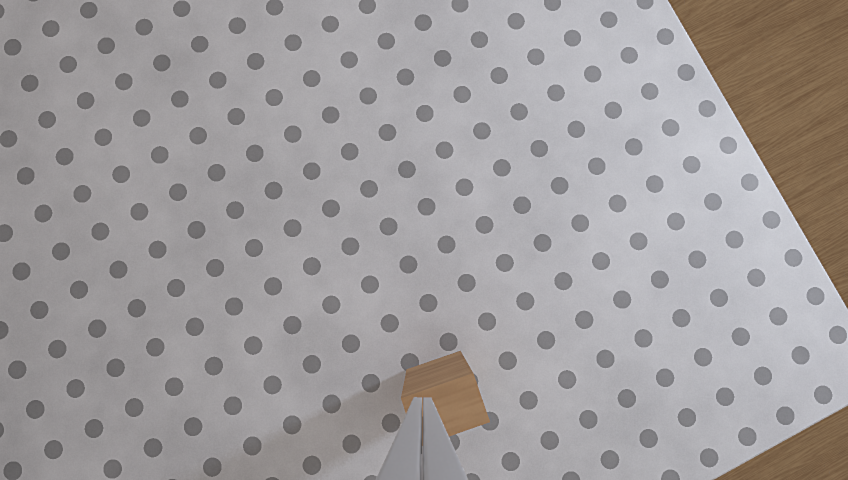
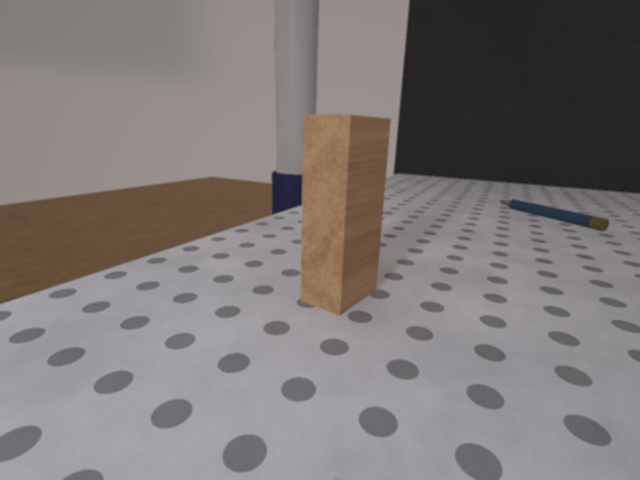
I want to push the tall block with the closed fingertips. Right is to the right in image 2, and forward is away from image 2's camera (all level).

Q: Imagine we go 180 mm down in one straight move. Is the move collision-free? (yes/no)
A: yes
